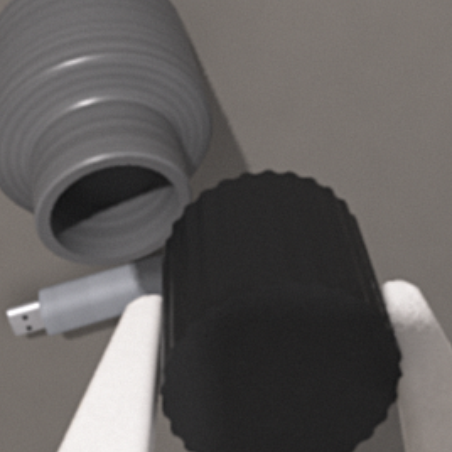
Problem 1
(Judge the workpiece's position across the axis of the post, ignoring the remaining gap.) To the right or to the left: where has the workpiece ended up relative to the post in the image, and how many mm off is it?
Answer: To the right, 19 mm
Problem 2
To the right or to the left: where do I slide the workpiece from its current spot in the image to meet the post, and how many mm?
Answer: To the left, 19 mm
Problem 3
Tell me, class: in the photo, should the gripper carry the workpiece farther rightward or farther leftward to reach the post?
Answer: It should carry it farther leftward.
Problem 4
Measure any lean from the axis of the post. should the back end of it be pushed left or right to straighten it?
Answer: right
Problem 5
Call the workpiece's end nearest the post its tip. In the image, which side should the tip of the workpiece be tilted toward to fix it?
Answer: Left
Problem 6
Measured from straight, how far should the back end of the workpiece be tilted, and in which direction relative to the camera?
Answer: 15°, away from the camera
